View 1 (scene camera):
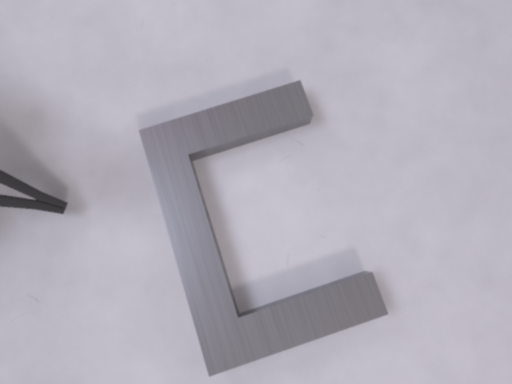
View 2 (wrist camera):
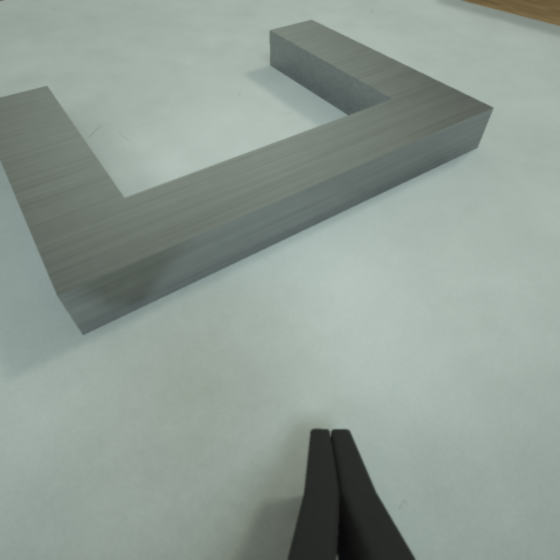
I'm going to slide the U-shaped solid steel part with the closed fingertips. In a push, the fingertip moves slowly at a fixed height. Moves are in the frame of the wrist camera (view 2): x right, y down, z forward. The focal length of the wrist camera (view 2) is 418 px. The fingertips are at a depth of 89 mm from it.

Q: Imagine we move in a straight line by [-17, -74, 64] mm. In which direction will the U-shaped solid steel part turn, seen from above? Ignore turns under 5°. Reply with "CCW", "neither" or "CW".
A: neither

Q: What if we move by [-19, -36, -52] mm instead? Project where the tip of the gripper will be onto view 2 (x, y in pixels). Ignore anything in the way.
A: [183, 310]

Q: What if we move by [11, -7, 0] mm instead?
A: [382, 427]

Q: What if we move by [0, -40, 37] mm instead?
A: [314, 276]
